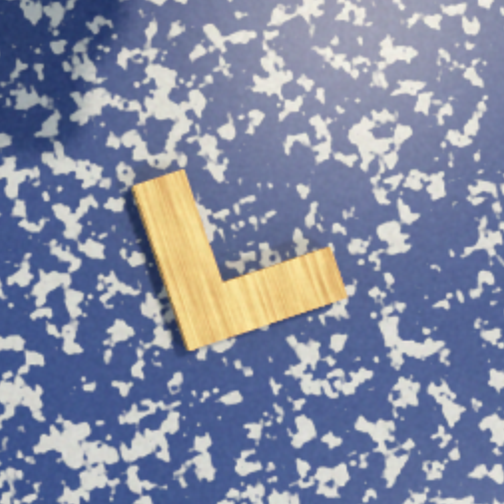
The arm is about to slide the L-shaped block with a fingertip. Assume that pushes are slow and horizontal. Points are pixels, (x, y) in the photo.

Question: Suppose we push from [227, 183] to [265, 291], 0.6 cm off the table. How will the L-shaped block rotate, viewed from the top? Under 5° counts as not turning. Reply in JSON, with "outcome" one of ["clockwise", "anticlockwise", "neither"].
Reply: {"outcome": "clockwise"}
